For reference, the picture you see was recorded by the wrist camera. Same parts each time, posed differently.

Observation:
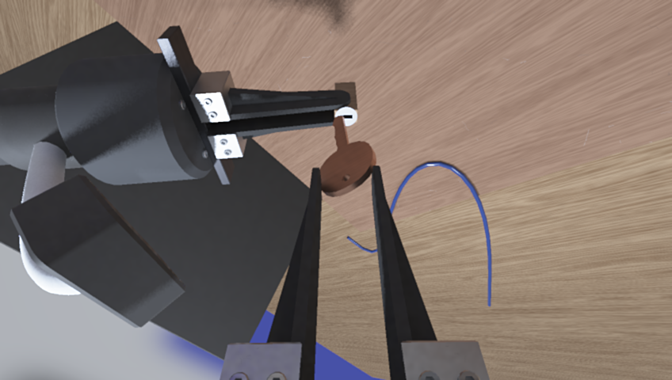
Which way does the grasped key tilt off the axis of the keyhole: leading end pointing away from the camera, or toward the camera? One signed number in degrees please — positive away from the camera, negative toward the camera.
5

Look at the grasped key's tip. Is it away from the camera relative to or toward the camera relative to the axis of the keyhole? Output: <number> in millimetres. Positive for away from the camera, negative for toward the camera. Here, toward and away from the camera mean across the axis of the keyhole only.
-7.1

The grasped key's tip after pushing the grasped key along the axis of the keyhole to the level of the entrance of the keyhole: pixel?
x=337, y=106

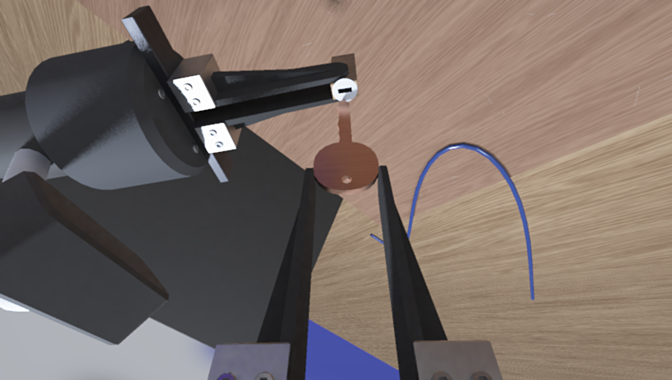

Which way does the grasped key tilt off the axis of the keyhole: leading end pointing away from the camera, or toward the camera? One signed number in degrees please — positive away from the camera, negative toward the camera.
-6

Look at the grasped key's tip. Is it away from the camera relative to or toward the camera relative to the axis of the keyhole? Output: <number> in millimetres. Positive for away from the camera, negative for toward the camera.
5.5

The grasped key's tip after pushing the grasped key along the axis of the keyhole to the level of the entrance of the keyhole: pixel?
x=342, y=100

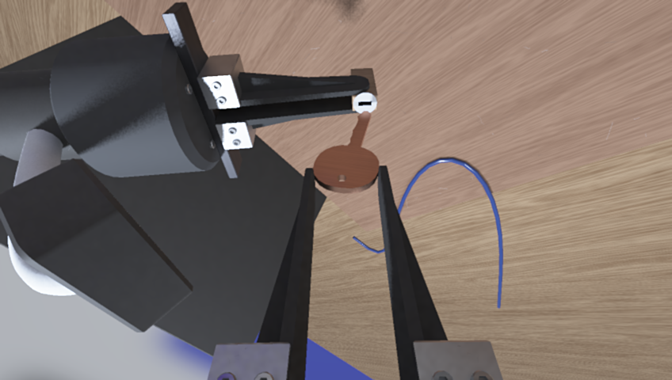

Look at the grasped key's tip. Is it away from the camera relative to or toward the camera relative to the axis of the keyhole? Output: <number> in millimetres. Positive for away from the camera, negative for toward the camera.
1.2

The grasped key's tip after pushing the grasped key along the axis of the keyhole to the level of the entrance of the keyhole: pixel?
x=365, y=105

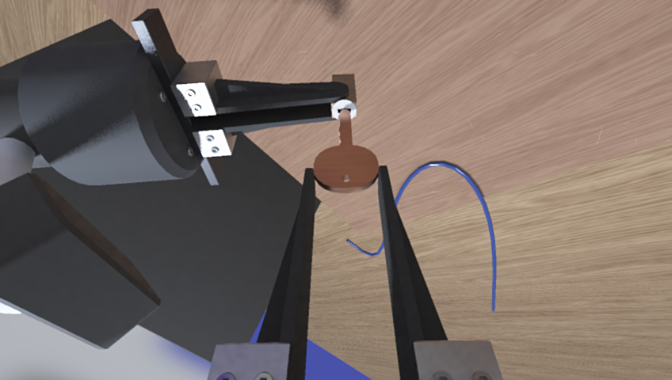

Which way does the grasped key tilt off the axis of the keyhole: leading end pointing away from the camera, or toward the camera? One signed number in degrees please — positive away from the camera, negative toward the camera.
0

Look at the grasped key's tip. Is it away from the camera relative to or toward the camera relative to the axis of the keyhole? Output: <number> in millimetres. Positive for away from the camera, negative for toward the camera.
0.0

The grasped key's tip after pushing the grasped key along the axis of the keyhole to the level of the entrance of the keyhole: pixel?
x=344, y=110

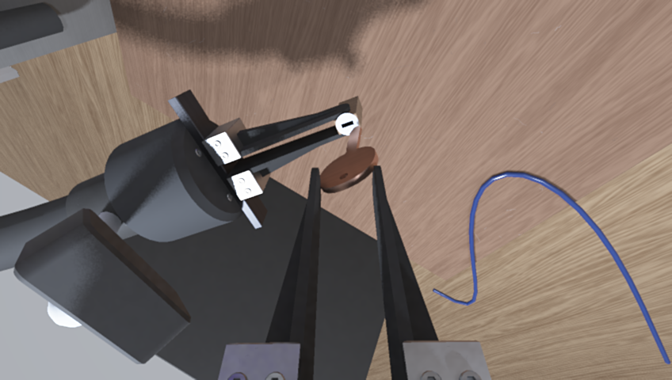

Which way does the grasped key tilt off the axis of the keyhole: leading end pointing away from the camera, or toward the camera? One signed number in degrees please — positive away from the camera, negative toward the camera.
-1

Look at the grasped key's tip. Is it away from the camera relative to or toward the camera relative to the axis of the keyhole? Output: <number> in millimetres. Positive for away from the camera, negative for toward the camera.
0.5

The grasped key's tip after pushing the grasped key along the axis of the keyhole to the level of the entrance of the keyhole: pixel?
x=356, y=126

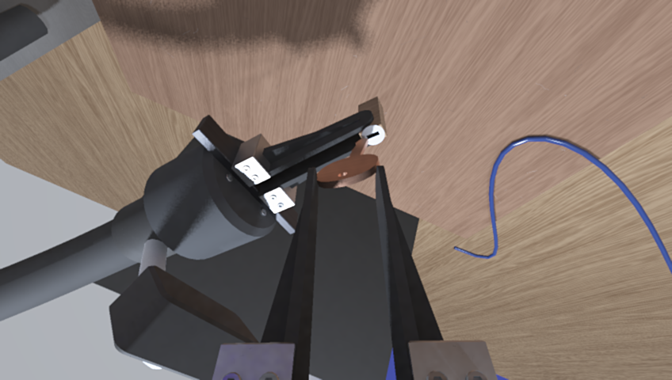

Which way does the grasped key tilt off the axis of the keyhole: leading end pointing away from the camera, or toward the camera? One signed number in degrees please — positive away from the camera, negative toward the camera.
17

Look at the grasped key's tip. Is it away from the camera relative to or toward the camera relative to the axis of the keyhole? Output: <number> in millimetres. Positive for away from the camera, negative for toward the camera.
2.4

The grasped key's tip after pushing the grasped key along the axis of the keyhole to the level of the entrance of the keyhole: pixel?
x=363, y=139
